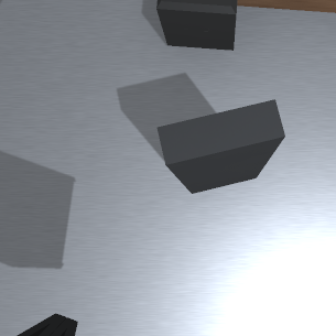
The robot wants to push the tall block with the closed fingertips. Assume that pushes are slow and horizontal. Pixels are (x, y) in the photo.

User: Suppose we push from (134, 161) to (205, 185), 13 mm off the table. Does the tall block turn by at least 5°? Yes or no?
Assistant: Yes
